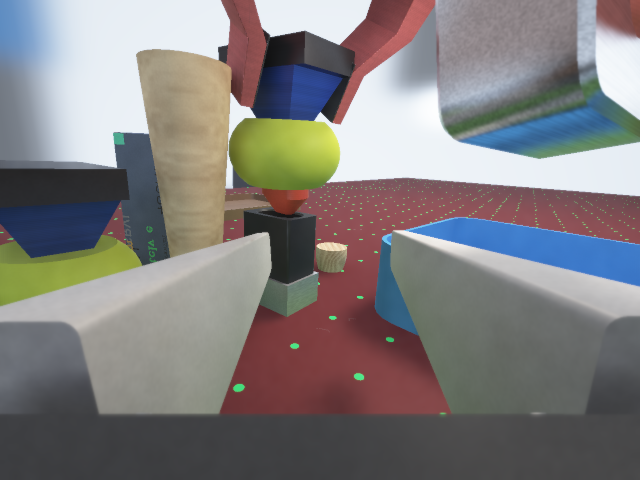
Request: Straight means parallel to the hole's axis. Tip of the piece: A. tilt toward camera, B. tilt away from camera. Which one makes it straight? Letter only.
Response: A
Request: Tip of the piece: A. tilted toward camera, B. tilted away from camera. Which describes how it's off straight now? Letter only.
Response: B
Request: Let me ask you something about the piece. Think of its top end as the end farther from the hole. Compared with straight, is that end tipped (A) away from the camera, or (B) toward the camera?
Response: B
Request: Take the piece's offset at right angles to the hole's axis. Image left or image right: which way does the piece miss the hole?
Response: Image right
